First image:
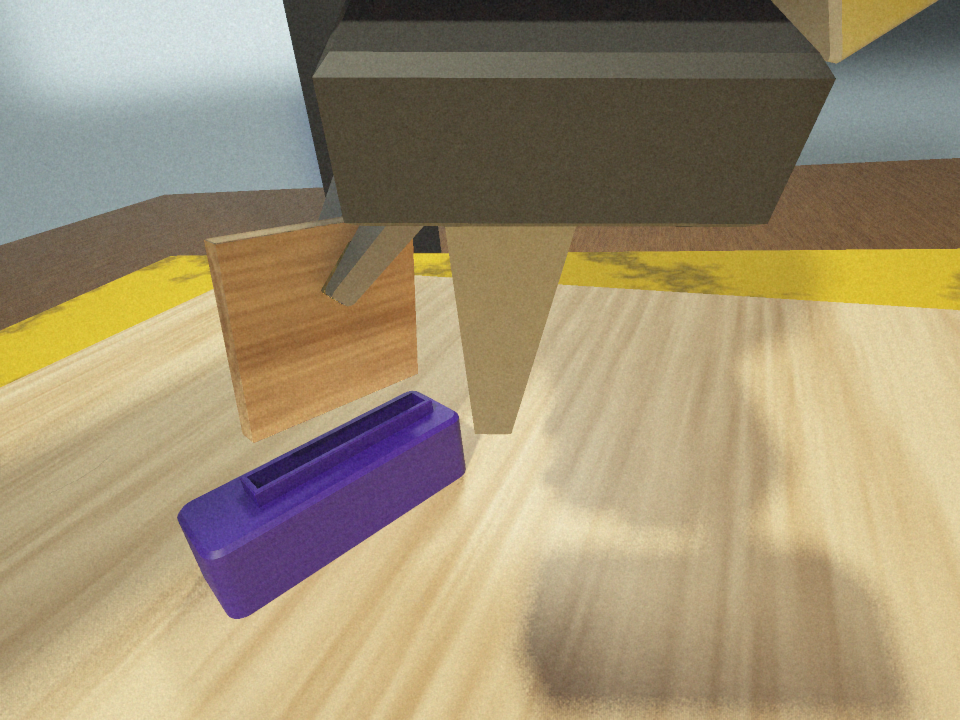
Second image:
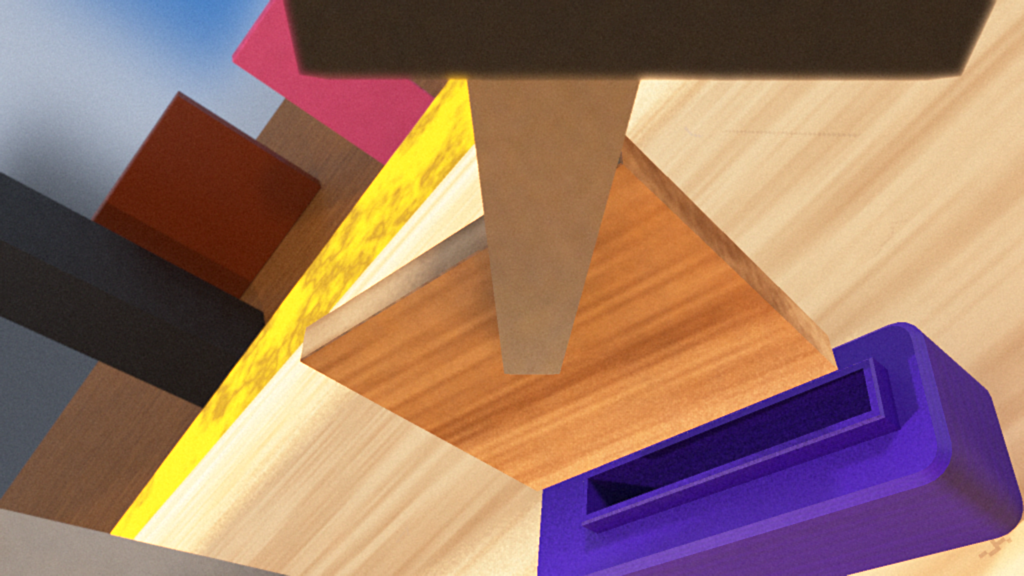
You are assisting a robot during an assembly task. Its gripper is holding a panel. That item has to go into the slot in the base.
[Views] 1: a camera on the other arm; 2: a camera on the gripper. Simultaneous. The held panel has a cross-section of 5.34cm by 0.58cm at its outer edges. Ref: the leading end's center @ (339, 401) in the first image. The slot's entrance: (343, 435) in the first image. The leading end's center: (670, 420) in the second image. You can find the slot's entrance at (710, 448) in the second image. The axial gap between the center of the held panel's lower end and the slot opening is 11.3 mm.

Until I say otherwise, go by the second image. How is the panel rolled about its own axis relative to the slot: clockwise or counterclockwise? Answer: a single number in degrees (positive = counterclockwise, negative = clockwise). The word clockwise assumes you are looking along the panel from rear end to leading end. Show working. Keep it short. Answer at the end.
Across its leading end, its midline runs from (537, 476) to (833, 352)
Matched to the slot, that would run from (537, 465) to (836, 364)
So it's rolled about 4° counterclockwise
=> 4
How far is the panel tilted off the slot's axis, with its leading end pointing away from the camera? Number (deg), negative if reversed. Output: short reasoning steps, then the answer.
If it were straight, the panel would be seen about 48° from end-on
It's seen about 42° from end-on
Its rear end leans 48 - 42 = 6° towards the camera, so its leading end points away from the camera
=> 6
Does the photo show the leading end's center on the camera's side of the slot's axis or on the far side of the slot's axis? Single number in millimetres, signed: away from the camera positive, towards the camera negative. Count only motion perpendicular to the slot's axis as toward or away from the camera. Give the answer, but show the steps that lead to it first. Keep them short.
The second image: leading end at (670, 420), slot at (710, 448)
The first image: leading end at (339, 401), slot at (343, 435)
Let g be the gap along the axis, d the offset away from the second image's camera, and s the offset downward in the second image
s ≈ -0.5 mm
In the second image it looks 7.2 mm out along the axis: 0.71 g + 0.71 d = 7.2
In the first image it looks 1.2 mm across the axis (right is positive): -0.93 d - 0.36 s = 1.2
Solving: g = 11.2 mm, d = -1.1 mm
=> -1.1
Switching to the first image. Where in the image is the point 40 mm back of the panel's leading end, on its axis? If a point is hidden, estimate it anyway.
(323, 262)
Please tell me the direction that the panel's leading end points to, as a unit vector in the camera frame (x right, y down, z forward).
[-0.01, 0.90, 0.43]
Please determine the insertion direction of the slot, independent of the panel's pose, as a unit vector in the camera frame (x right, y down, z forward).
[0.09, 0.88, 0.46]
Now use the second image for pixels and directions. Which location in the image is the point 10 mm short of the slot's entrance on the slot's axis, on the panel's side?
(670, 423)
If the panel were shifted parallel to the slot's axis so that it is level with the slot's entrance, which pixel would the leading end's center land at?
(716, 449)
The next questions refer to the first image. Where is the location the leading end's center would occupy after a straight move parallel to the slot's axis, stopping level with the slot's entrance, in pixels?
(347, 434)
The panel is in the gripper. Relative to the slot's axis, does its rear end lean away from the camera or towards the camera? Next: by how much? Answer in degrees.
0 deg
